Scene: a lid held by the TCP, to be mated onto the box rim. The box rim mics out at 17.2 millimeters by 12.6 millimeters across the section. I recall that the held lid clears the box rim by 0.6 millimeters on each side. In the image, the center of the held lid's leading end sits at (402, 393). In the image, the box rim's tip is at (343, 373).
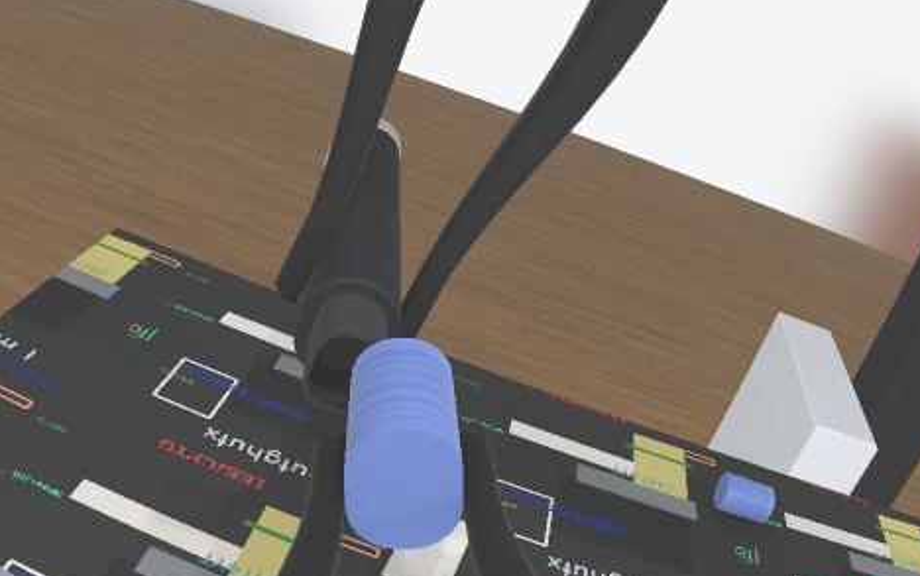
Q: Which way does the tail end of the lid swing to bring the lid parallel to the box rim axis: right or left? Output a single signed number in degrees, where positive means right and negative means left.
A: 0
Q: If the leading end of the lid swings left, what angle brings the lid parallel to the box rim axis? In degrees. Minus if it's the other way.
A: 0
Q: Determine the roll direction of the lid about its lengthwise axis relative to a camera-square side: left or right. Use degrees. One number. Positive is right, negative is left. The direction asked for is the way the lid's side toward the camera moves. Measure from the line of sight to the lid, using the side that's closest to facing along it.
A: 0
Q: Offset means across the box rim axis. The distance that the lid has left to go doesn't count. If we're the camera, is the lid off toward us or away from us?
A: away from us
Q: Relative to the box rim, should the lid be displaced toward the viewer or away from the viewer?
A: Toward the viewer
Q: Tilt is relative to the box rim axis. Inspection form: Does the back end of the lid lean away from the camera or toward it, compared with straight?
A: The back end leans 5° toward the camera.
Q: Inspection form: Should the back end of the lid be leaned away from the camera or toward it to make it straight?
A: The back end should be leaned 5° away from the camera.
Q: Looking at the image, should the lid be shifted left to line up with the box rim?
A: Yes
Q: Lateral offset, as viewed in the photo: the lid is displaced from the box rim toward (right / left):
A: Right
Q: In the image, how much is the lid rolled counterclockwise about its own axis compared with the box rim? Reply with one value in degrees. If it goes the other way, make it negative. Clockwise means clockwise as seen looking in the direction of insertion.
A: 22
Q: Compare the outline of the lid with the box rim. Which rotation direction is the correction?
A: Clockwise
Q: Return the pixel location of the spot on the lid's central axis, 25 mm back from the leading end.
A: (403, 477)
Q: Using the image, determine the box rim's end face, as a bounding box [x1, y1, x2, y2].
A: [302, 331, 384, 413]
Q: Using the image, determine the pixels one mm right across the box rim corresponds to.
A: 5.8
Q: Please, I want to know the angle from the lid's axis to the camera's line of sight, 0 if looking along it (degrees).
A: 30°
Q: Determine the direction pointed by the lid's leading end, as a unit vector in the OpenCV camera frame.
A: [-0.01, -0.32, 0.95]
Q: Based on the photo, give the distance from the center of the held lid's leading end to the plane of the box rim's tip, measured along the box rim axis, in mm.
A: 2.6 mm
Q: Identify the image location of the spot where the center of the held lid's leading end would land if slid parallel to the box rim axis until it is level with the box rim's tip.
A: (402, 385)
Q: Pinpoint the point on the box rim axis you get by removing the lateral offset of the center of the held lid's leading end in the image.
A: (342, 381)
